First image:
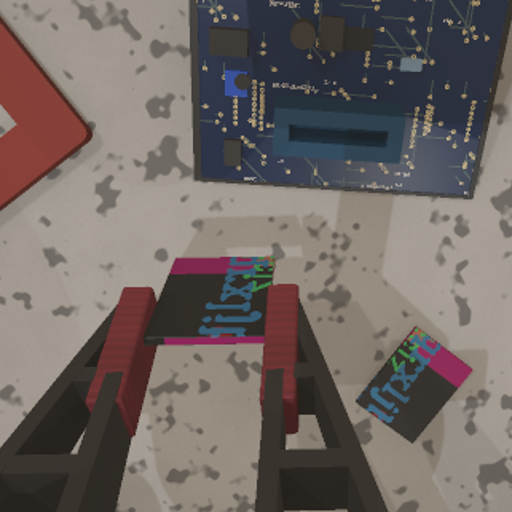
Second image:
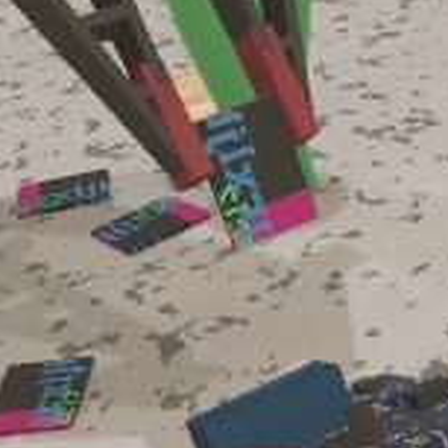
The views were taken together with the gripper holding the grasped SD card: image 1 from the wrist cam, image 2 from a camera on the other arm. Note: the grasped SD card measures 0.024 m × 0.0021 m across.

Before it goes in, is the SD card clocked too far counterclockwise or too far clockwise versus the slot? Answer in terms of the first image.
counterclockwise
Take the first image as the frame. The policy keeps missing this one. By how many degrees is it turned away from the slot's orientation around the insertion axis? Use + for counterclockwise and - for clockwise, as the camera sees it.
5°
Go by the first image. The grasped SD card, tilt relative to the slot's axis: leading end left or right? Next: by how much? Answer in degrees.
0°
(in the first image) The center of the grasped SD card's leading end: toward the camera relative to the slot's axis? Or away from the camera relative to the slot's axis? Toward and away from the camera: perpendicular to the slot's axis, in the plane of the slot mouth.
away
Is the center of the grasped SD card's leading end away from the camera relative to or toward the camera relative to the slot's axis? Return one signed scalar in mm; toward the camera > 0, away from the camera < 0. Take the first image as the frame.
-25
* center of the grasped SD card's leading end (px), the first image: (225, 260)
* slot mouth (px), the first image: (338, 136)
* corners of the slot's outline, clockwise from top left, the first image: (289, 124), (388, 132), (386, 148), (288, 141)
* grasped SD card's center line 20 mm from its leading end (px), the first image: (213, 306)
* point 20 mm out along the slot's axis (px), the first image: (341, 162)
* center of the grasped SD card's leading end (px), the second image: (277, 234)
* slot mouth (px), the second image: (262, 392)
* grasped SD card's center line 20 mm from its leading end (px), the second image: (249, 156)
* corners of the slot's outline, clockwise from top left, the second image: (207, 415), (307, 368), (315, 370), (214, 417)
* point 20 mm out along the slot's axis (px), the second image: (230, 311)
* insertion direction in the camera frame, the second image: [0.31, 0.91, 0.28]
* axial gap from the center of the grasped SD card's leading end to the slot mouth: 29 mm
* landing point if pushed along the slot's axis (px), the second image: (317, 341)
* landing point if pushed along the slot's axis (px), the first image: (238, 210)
